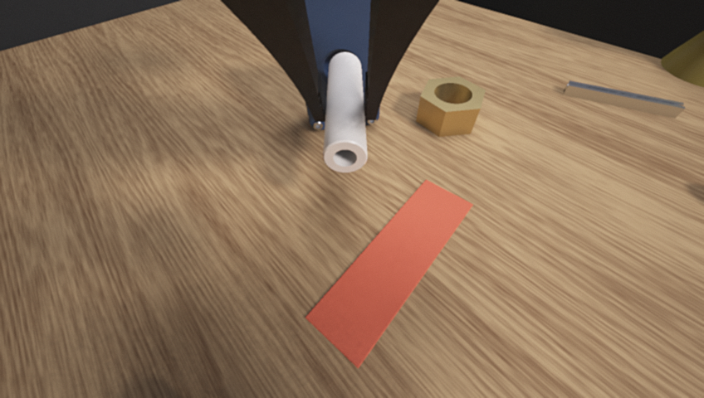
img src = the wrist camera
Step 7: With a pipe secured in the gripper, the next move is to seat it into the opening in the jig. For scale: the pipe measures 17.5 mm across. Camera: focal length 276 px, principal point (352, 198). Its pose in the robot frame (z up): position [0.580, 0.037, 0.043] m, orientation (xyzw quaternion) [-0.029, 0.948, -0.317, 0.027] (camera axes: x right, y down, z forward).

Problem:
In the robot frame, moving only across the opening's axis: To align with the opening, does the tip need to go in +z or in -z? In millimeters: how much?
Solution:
-z, 6.3 mm
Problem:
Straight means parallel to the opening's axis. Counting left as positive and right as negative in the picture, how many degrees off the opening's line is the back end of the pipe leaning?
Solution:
5.5°
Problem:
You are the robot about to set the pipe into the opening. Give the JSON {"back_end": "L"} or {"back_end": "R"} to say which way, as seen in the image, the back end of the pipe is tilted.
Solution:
{"back_end": "L"}
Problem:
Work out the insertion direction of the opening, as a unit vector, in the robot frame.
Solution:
[0.18, -0.98, 0.00]
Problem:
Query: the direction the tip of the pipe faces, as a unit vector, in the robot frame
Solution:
[0.09, -1.00, 0.00]
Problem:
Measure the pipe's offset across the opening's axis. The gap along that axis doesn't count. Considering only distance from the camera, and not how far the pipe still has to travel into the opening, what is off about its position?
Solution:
It is too close to the camera
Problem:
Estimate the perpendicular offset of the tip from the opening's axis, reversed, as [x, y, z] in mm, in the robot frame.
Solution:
[1.9, 0.3, -6.3]
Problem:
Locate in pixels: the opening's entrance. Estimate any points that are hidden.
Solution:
(340, 69)
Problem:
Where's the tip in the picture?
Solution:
(345, 68)
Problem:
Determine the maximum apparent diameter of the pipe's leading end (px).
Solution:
32 px
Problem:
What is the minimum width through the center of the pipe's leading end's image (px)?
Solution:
31 px
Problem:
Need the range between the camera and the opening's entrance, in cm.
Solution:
17.8 cm
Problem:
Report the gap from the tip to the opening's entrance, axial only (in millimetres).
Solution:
11.5 mm
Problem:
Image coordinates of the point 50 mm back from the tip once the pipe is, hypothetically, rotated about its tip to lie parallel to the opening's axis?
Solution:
(356, 127)
